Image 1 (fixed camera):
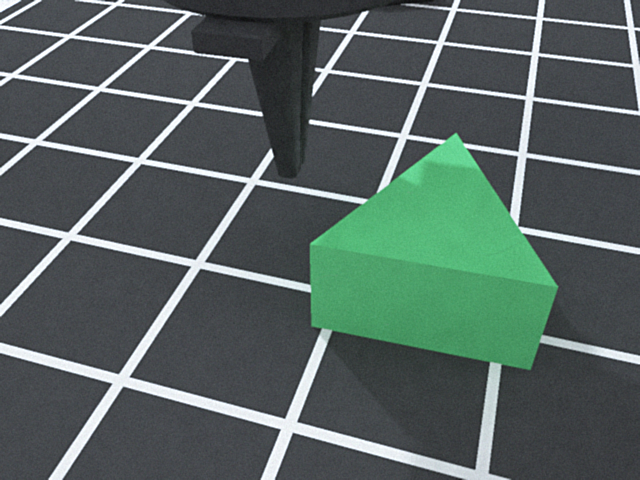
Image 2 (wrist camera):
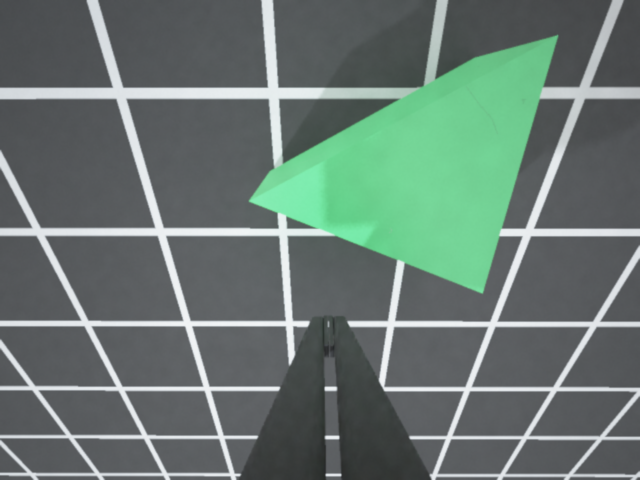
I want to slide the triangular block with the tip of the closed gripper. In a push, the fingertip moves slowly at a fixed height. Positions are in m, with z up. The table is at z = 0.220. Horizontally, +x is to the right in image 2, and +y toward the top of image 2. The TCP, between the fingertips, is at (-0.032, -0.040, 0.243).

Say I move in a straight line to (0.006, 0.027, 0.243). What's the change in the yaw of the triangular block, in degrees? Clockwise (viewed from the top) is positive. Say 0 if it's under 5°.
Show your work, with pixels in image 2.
The push goes from (328, 321) to (474, 133).
In image 2, it goes mostly up.
The center of mass is at (405, 178). Projected to the push's height, it's at (411, 183).
The push's line passes right of the center of mass.
Pushing up, right of the center of mass, turns it counterclockwise.
Answer: -41

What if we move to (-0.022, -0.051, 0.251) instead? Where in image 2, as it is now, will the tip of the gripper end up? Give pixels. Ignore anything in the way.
(356, 361)

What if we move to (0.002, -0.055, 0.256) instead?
(421, 382)

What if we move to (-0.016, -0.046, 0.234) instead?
(365, 319)

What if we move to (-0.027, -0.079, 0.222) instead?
(335, 349)

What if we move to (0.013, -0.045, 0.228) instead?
(431, 305)

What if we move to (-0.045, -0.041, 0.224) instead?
(298, 294)
